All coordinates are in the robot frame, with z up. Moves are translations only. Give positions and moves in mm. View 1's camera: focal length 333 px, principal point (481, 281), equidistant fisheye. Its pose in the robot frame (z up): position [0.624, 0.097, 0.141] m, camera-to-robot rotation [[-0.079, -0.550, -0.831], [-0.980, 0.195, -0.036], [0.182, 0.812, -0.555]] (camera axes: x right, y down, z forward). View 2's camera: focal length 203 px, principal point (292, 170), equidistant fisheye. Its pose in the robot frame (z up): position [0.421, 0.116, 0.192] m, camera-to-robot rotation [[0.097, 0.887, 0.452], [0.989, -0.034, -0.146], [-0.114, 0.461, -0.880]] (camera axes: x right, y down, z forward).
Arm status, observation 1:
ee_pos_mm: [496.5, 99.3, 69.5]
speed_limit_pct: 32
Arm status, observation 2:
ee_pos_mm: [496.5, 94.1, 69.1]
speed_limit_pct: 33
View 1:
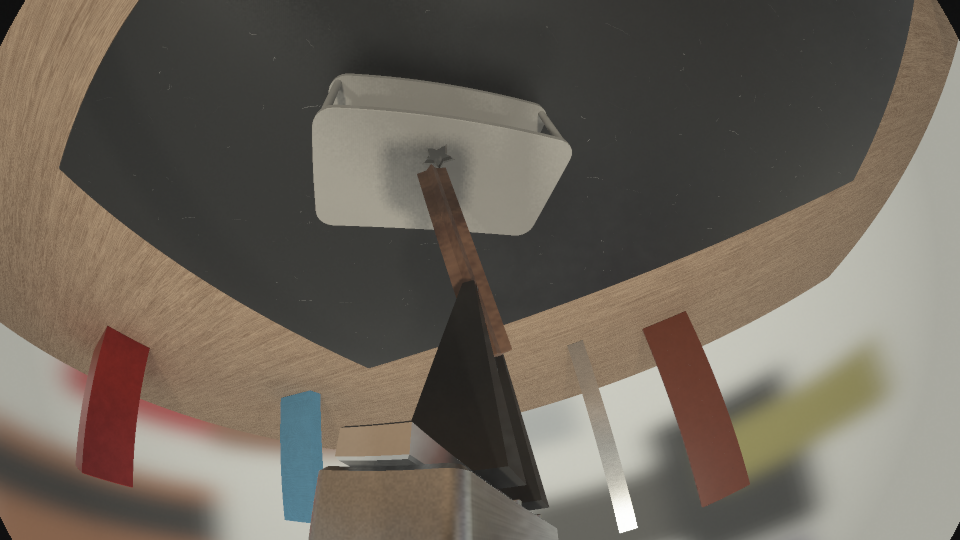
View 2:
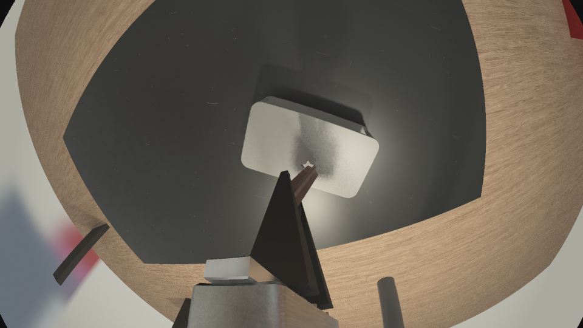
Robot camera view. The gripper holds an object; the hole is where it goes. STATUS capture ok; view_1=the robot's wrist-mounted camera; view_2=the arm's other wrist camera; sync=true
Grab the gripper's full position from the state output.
[496.5, 94.1, 69.1]
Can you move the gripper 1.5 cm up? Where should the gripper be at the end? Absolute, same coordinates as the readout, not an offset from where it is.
[496.5, 94.1, 84.1]
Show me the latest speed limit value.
33%
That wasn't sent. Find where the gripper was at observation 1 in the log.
[496.5, 99.3, 69.5]
